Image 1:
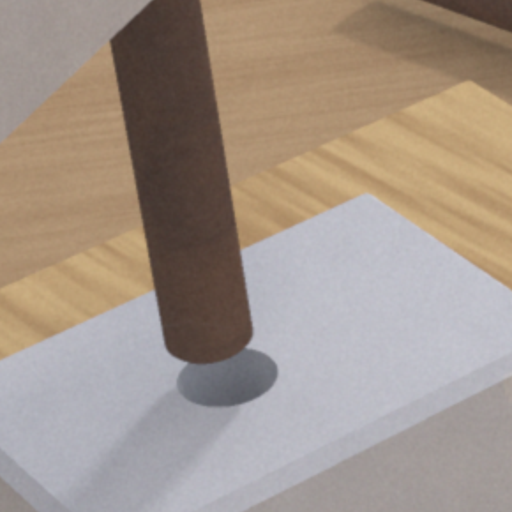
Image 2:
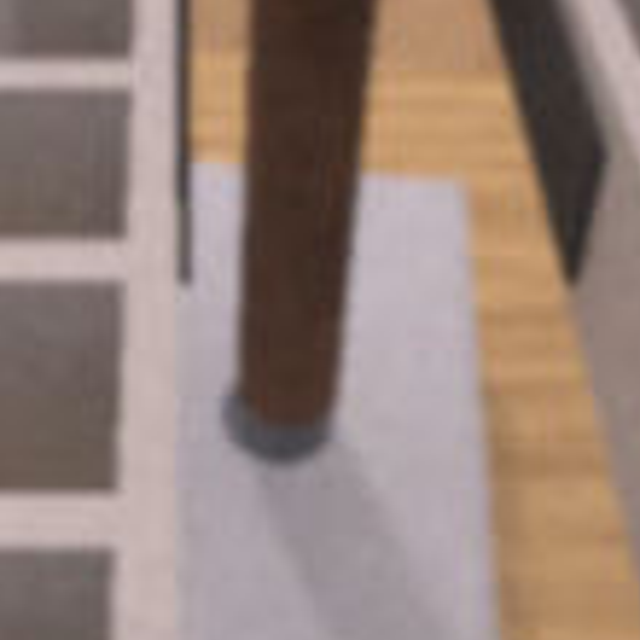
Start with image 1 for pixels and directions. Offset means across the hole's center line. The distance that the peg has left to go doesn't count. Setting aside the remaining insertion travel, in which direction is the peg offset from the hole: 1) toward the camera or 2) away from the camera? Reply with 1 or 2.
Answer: 1

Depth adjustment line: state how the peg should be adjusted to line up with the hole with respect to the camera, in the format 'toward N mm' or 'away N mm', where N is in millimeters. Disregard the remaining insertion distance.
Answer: away 1.2 mm

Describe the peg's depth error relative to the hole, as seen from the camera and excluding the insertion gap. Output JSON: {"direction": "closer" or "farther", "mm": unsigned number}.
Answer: {"direction": "closer", "mm": 1.2}

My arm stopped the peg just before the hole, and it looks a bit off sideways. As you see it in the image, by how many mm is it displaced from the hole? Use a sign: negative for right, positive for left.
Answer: +1.2 mm
